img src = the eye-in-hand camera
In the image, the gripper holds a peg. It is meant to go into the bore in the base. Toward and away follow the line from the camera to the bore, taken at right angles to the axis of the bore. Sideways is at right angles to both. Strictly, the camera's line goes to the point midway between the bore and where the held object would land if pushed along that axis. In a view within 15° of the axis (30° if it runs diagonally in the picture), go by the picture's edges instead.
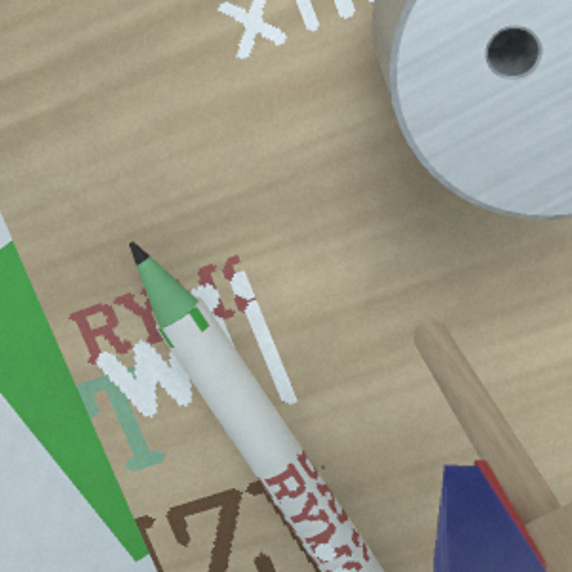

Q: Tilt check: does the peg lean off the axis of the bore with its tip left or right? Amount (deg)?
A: left, 6°

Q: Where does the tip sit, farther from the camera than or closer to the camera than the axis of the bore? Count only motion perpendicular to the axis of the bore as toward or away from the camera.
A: farther
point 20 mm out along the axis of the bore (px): (538, 79)
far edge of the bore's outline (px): (523, 74)

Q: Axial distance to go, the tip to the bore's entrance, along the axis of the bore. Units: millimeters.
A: Hard to tell from nearly end-on: about 0 to 18 mm. A look from the side would settle it.
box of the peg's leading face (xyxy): [412, 319, 447, 351]

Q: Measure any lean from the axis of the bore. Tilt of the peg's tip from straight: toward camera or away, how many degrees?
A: Toward, 5°

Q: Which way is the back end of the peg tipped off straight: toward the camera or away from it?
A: The back end is tipped away from the camera.

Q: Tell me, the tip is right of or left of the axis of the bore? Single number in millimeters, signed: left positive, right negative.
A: +24

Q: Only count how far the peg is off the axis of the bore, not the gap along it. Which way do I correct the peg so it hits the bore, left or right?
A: right
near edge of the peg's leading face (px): (423, 320)
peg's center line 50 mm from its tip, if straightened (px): (476, 520)
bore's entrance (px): (513, 52)
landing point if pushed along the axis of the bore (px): (421, 301)
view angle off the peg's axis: 25°
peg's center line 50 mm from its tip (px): (554, 540)
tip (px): (429, 335)
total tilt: 8°
